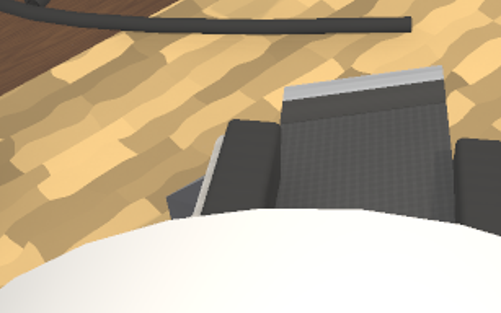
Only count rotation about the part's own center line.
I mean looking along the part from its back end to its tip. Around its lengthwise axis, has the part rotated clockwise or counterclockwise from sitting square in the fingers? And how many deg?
13.3° counterclockwise
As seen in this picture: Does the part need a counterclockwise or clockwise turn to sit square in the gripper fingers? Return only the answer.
Clockwise
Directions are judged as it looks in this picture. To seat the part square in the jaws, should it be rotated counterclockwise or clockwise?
Clockwise
